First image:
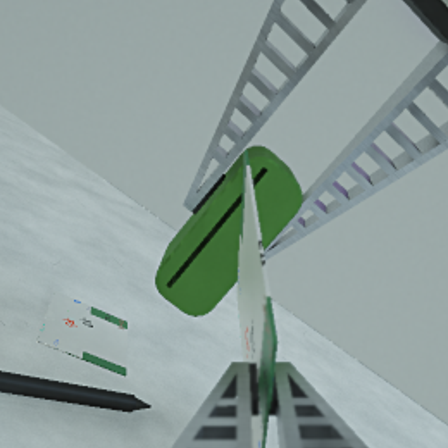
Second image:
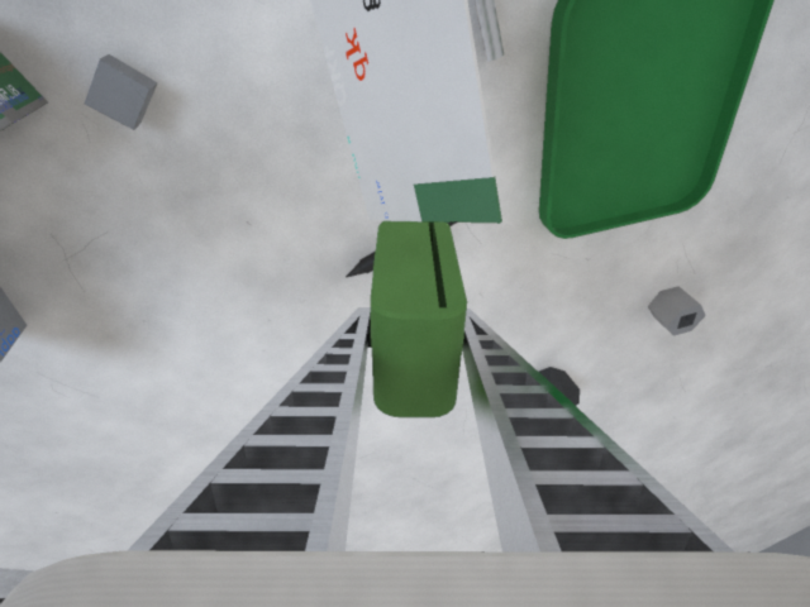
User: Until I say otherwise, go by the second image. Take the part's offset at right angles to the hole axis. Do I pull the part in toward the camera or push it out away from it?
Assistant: Push it out away from the camera, 9.5 mm.
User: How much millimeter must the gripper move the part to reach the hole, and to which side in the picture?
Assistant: 3.9 mm to the right
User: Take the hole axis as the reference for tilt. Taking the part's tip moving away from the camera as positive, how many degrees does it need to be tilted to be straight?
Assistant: 11°
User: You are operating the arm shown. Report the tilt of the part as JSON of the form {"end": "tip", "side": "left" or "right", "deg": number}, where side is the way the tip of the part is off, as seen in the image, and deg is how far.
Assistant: {"end": "tip", "side": "right", "deg": 15}
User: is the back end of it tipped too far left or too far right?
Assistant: left
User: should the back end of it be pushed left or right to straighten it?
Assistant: right
